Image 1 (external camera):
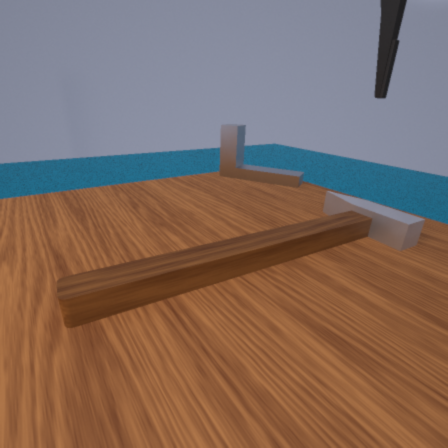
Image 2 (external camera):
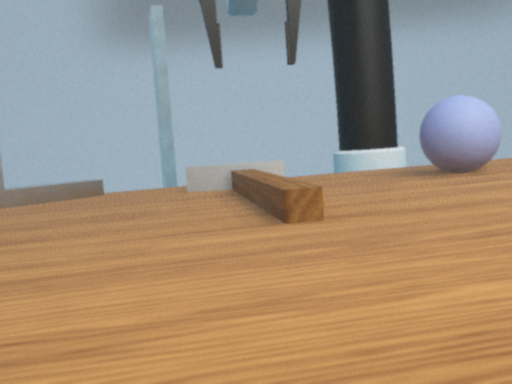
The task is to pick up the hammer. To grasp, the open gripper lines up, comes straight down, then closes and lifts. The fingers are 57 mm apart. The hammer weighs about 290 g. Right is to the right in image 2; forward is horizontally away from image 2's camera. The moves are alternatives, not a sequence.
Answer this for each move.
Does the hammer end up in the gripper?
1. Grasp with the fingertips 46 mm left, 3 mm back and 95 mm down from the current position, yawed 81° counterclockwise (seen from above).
Yes
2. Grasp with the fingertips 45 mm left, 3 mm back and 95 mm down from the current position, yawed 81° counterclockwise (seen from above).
Yes
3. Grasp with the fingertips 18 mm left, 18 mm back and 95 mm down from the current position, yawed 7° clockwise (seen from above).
Yes
